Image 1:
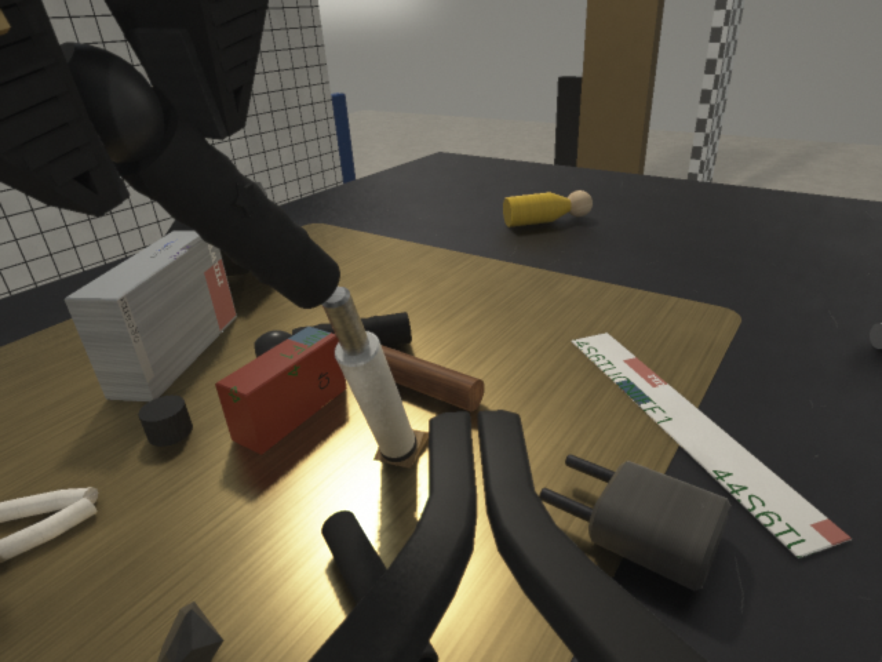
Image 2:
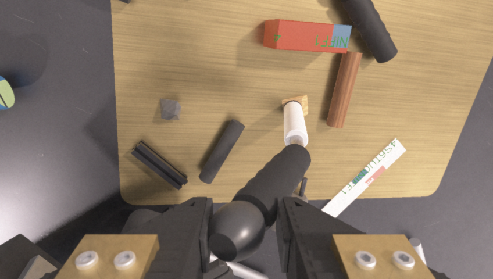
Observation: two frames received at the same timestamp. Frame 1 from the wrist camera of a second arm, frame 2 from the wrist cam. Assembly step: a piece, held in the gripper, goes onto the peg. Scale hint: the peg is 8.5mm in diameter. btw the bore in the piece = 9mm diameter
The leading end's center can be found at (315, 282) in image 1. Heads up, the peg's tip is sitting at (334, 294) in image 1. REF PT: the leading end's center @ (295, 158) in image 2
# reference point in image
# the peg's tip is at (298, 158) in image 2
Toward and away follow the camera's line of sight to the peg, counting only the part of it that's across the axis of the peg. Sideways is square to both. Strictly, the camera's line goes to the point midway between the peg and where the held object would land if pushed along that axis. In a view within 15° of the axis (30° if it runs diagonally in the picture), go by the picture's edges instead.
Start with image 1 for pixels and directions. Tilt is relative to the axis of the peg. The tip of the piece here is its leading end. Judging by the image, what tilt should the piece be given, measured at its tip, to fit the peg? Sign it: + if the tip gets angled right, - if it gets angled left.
-19°

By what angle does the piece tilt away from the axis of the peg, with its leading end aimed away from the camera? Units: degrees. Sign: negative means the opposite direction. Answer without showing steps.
+8

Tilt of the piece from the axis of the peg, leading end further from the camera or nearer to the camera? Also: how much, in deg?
Further, 8°
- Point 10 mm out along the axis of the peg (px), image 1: (322, 267)
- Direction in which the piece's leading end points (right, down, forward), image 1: [0.39, 0.40, 0.83]
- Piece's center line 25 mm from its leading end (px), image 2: (279, 178)
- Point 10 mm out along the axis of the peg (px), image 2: (299, 168)
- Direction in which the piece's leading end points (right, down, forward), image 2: [0.44, -0.30, 0.85]
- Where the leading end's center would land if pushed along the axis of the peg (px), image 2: (295, 153)
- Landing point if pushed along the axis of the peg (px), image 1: (321, 296)
